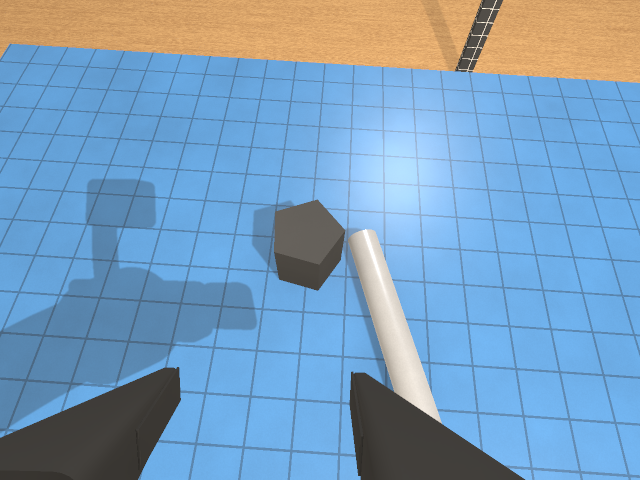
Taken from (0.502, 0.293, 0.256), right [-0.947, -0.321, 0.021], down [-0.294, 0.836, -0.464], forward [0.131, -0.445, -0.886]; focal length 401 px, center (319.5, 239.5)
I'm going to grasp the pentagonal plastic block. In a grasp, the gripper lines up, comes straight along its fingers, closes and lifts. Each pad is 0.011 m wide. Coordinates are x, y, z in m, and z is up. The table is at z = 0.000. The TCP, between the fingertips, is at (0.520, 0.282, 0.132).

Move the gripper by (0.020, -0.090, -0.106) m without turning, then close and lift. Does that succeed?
Yes.
